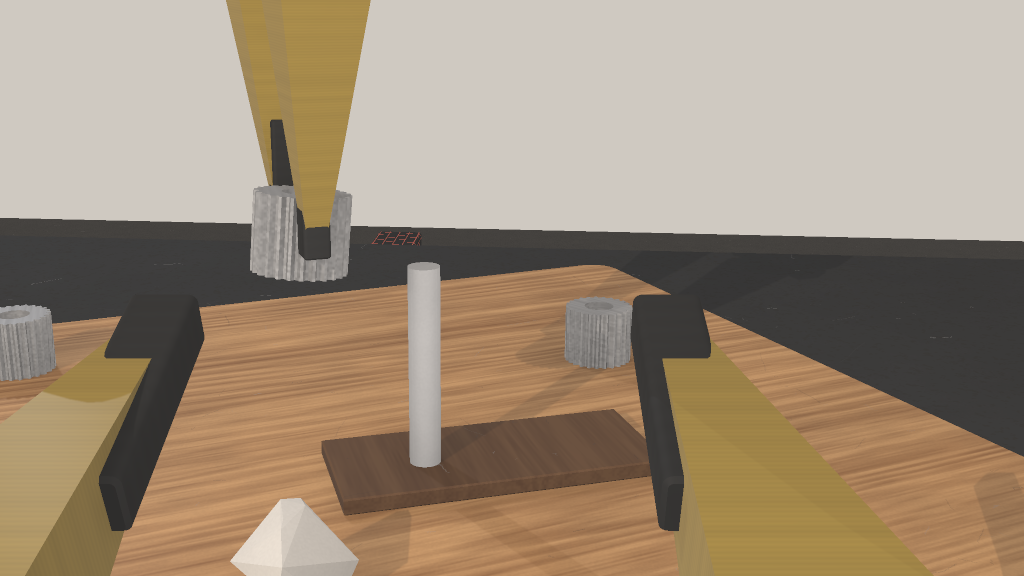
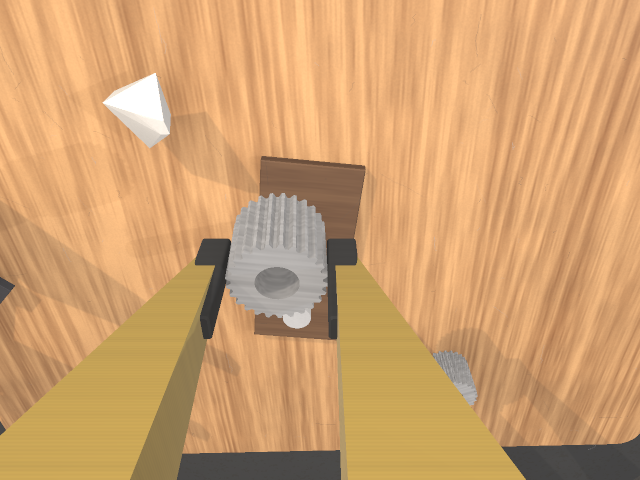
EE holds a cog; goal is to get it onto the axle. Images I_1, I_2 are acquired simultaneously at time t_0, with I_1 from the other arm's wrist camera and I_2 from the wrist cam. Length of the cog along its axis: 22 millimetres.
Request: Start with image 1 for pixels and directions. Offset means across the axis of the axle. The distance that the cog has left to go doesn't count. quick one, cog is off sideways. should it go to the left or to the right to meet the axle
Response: to the right
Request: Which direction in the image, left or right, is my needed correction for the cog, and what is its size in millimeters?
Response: Right, 34.6 mm
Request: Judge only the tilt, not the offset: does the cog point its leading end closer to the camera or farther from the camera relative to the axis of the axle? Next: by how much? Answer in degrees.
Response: 3° closer
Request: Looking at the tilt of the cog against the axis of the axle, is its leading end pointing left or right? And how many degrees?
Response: 5° left
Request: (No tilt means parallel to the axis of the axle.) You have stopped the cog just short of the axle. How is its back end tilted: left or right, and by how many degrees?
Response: Right, 5°
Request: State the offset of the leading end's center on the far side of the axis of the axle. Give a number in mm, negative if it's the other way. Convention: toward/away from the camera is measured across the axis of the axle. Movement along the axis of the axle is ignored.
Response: -13.6
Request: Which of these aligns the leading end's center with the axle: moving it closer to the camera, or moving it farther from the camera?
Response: farther
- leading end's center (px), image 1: [299, 271]
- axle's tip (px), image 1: [423, 266]
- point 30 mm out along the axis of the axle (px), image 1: [422, 162]
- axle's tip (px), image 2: [296, 318]
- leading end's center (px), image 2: [279, 230]
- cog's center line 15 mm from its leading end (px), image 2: [278, 265]
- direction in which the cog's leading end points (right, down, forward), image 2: [-0.03, -0.63, 0.78]
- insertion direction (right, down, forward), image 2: [0.00, -0.55, 0.83]
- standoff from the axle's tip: 2.8 mm
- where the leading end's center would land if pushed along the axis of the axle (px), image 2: [280, 225]
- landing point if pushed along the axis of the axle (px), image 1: [299, 281]
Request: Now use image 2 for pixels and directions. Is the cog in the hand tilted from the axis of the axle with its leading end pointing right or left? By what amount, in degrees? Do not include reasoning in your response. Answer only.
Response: 2° left
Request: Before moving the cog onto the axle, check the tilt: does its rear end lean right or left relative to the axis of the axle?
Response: right
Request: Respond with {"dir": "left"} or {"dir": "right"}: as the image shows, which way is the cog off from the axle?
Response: {"dir": "left"}
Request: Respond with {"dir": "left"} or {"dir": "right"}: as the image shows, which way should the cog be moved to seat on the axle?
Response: {"dir": "right"}
